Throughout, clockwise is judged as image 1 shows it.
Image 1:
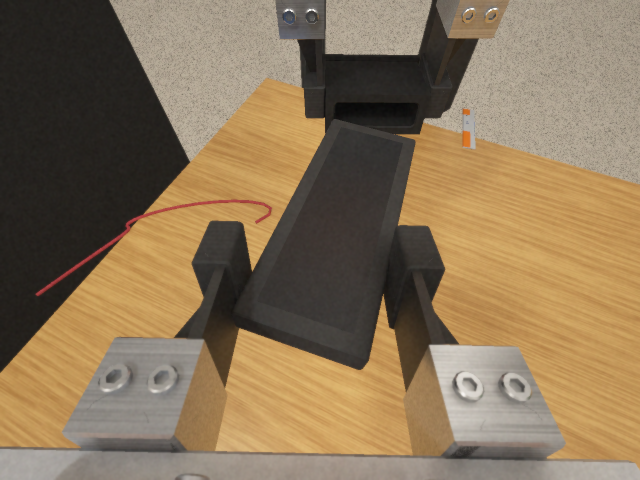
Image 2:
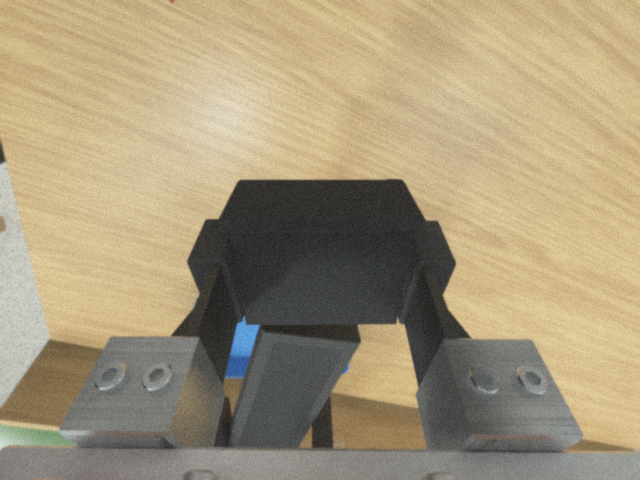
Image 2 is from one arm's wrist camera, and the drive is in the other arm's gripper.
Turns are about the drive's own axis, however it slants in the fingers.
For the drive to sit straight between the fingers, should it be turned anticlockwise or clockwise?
Anticlockwise
